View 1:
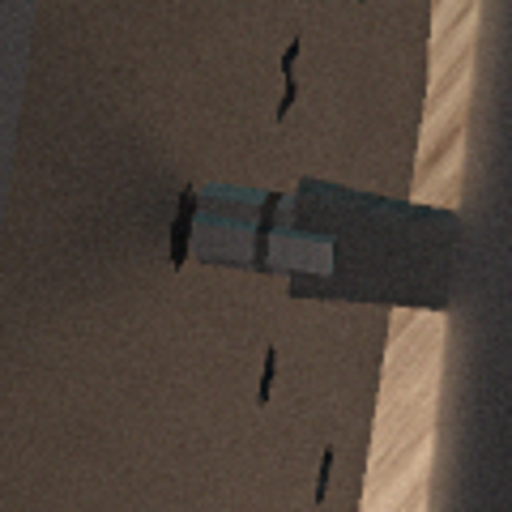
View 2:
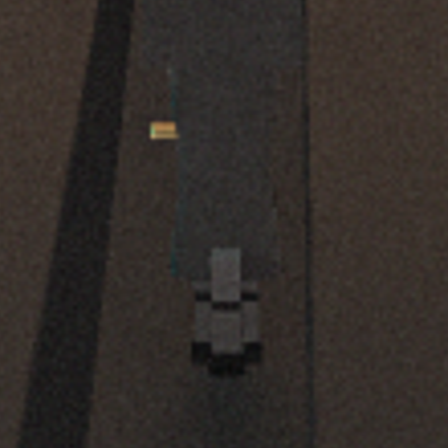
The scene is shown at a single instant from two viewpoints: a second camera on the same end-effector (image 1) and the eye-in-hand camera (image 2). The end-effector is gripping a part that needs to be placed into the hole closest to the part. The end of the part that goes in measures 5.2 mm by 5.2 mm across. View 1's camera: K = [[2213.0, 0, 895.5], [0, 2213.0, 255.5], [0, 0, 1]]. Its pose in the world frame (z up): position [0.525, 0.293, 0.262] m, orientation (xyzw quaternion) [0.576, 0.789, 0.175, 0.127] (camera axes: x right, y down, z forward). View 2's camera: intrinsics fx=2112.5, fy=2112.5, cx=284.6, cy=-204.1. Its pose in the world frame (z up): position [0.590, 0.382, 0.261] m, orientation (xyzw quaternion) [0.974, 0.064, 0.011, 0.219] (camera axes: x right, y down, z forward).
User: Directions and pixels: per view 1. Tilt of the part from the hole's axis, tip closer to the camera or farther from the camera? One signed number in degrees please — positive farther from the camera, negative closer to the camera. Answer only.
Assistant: 0
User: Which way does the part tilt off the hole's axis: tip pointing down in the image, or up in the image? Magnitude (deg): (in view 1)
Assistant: 0°
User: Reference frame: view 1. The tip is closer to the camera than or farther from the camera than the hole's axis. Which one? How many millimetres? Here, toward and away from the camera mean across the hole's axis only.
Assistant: 1.2 mm farther
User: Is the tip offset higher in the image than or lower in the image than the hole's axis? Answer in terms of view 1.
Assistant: Higher
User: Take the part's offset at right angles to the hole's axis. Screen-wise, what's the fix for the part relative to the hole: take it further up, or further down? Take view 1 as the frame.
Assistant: Take it further down on the screen.
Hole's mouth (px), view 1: (183, 227)
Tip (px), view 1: (201, 221)
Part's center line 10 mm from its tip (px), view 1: (346, 245)
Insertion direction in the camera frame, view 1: [-0.98, -0.16, -0.08]
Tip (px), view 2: (227, 333)
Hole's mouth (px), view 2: (227, 351)
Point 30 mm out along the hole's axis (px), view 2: (222, 40)
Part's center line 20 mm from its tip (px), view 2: (224, 131)
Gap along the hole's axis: 0.9 mm
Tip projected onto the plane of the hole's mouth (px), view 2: (227, 341)
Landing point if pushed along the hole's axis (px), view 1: (188, 219)
